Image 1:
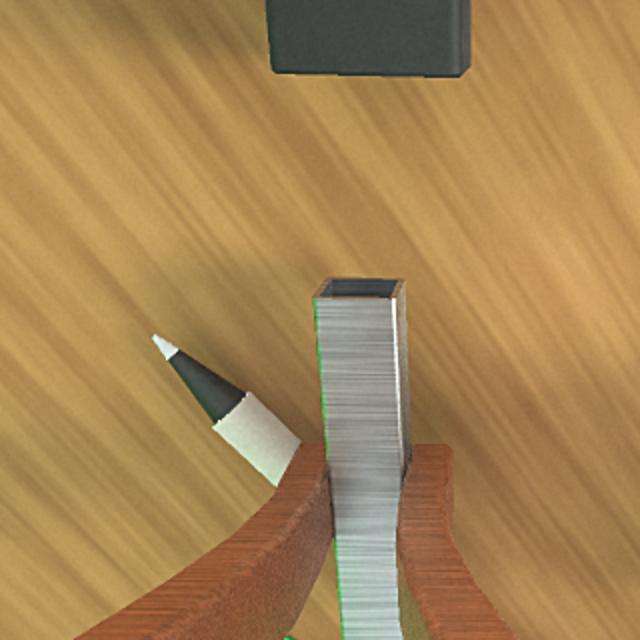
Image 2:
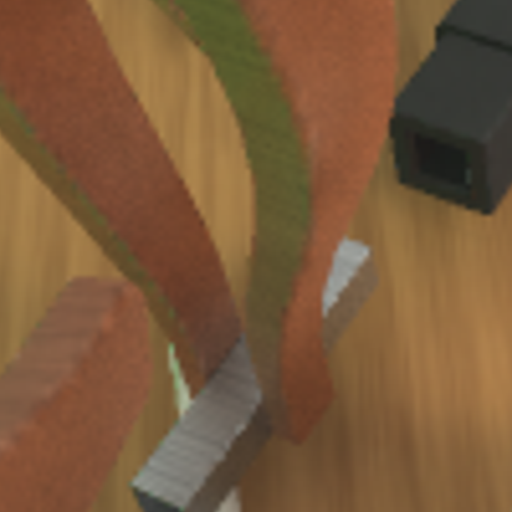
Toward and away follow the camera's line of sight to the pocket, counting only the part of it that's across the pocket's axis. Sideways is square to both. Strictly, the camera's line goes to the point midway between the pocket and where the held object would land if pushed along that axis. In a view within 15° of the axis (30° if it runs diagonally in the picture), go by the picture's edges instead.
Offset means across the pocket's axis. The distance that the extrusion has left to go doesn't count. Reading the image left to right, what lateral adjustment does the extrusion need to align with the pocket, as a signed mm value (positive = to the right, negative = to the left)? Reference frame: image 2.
+3.0 mm
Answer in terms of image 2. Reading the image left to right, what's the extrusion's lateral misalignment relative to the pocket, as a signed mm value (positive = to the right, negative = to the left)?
-3.0 mm
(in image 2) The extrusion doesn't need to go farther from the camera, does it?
No, it doesn't.
